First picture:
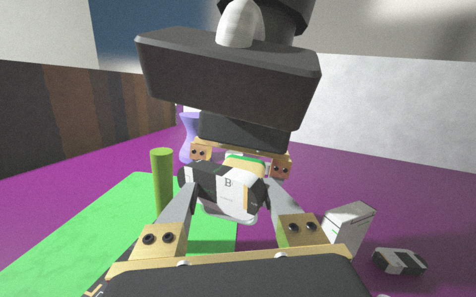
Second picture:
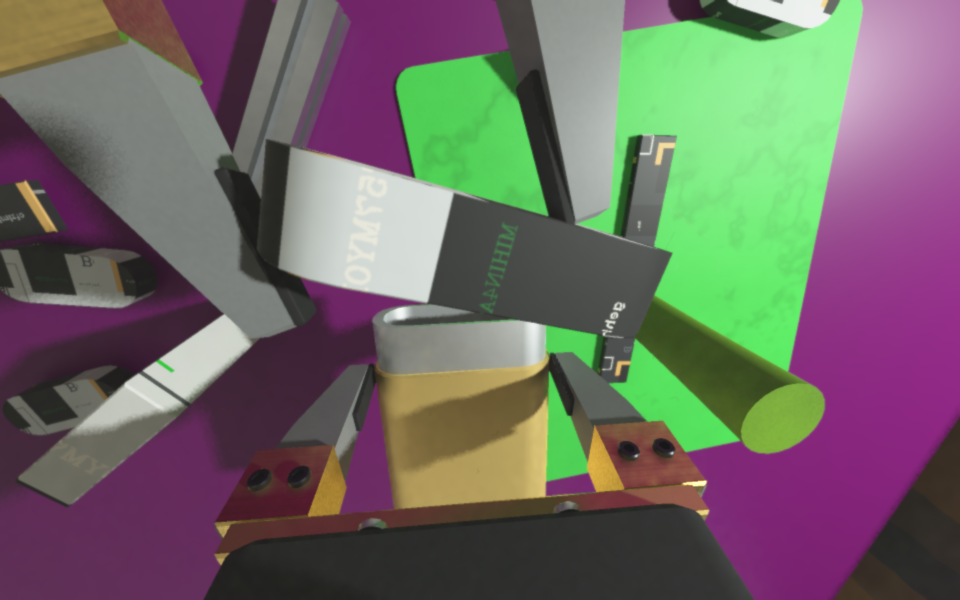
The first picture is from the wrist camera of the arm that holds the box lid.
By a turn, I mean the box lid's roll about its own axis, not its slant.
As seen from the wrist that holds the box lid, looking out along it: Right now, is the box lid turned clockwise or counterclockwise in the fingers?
clockwise
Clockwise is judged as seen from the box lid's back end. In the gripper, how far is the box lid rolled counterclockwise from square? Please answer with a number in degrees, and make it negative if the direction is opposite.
-2.0
